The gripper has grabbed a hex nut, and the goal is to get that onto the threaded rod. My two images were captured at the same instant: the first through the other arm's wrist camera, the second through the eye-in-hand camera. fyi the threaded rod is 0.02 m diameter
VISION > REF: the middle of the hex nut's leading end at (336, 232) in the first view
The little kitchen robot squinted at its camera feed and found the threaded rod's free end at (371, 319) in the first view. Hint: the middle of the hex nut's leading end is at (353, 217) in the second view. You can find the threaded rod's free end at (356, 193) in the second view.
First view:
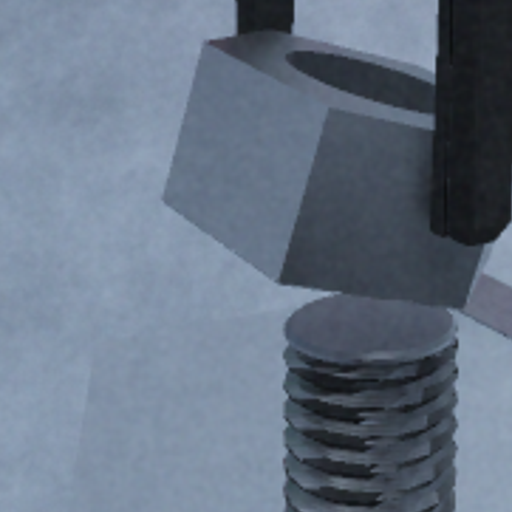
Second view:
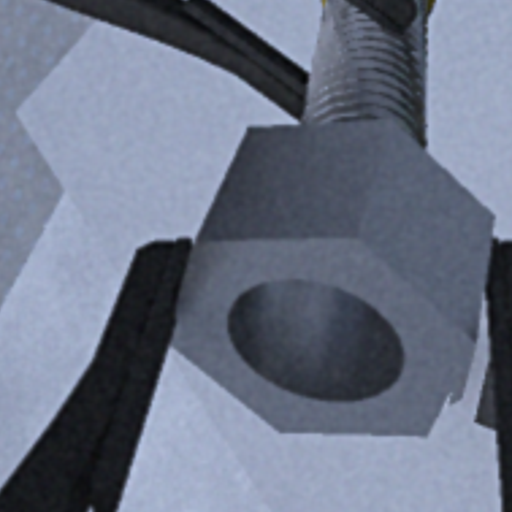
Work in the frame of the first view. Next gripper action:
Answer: Tilt the hex nut's rear end 16° left and 3° farther from the camera, pivoting on its leading end. Shift the hex nut 3.9 mm right and 2.0 mm farther from the camera. Then guide it straight on.
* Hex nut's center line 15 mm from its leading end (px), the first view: (375, 100)
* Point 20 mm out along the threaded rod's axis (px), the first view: (373, 143)
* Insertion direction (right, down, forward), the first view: [-0.02, 0.98, 0.17]
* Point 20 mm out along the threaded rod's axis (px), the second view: (344, 301)
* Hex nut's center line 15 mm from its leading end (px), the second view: (319, 326)
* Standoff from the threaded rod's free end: 10.7 mm
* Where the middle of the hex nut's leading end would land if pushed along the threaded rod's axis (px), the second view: (358, 165)
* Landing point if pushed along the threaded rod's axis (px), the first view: (335, 327)
